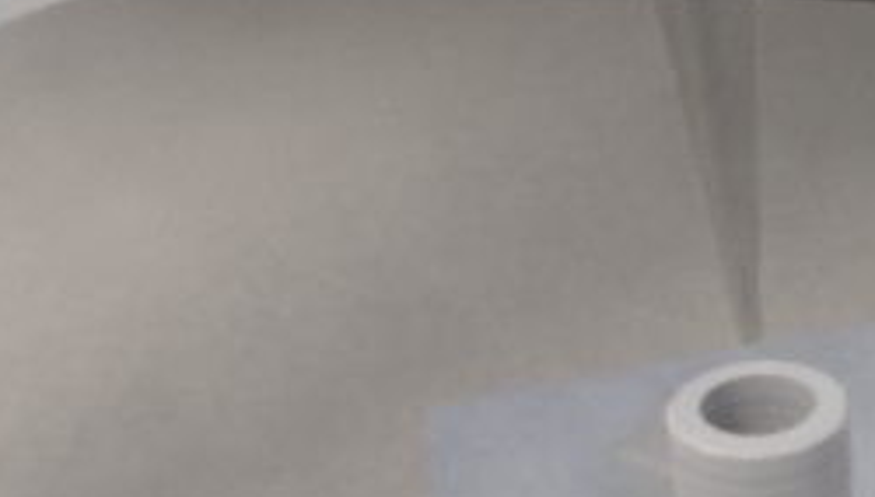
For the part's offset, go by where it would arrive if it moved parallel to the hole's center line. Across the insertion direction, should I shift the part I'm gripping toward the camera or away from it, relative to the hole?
I should shift it toward the camera.

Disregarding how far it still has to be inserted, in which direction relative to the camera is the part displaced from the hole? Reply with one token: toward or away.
away

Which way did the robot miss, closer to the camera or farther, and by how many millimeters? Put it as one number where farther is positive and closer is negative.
+9.8 mm

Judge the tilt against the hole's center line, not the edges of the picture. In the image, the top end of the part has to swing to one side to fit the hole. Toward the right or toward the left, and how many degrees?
Toward the right, 2°

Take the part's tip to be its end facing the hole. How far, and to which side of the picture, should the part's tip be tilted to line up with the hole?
2° to the left

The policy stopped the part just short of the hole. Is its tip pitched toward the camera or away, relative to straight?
Its tip is pitched away from the camera.
